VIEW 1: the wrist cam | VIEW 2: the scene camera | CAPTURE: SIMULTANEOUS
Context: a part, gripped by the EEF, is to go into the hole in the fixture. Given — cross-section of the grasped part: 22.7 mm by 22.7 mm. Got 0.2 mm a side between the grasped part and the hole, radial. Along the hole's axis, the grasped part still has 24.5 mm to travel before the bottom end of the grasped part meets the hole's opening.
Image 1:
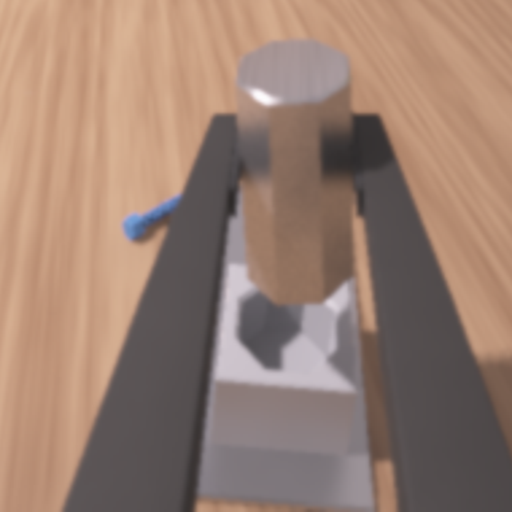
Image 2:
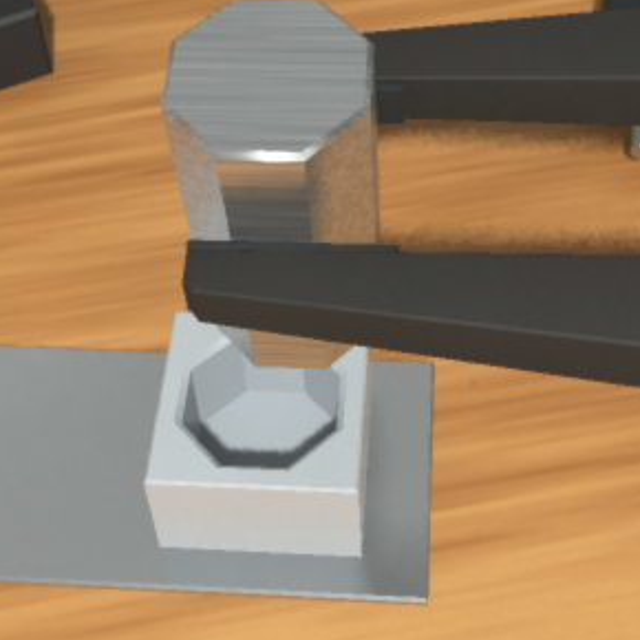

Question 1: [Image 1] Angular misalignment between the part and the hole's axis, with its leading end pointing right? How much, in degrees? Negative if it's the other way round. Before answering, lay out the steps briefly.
Leading end at (300,262)
30 mm back along its center line: (296,145)
If it were straight, that would be at (316,146)
The difference has a component of 19.7 px left
At about 4.81 px/mm, that's 19.7 / 4.81 = 4.1 mm
Its tail end leans asin(4.1 / 30) = 8° that way, so its leading end points right
So: 8
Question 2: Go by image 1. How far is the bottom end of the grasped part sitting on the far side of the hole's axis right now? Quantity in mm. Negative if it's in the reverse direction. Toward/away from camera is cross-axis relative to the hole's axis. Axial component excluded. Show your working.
Image 1: leading end at (300,262), hole at (288,321)
Image 2: leading end at (297,295), hole at (261,395)
Let g be the gap along the axis, d the offset away from image 1's camera, and s the offset to the right in image 1
s ≈ 0.8 mm
In image 1 it looks 11.3 mm out along the axis: 0.66 g + 0.75 d = 11.3
In image 2 it looks 6.6 mm across the axis (right is positive): -0.95 d + 0.31 s = 6.6
Solving: g = 24.7 mm, d = -6.7 mm
So: -6.7
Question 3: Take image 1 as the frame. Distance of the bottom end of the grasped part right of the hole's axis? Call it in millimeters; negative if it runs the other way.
0.8
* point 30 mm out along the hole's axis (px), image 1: (302,218)
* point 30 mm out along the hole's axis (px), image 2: (245,269)
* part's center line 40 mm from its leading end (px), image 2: (274,119)
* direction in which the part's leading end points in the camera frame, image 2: [0.05, 0.58, 0.81]
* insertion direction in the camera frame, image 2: [0.04, 0.68, 0.73]
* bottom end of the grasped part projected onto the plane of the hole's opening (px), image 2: (306,396)
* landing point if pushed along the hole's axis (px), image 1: (288,348)
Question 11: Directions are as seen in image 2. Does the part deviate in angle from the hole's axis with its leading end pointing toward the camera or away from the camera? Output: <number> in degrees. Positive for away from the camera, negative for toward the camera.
8
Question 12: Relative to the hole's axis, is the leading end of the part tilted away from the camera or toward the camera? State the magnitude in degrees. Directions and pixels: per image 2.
away, 8 degrees
